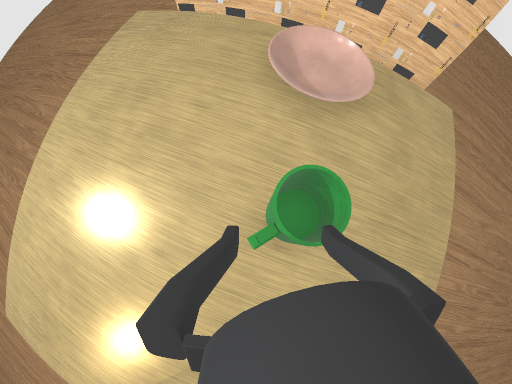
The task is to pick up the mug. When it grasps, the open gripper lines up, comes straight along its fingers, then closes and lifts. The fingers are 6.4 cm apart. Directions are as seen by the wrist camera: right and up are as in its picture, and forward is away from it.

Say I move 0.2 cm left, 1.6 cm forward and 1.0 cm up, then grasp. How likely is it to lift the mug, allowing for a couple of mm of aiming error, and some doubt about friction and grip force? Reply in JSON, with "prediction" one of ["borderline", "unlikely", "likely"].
{"prediction": "borderline"}
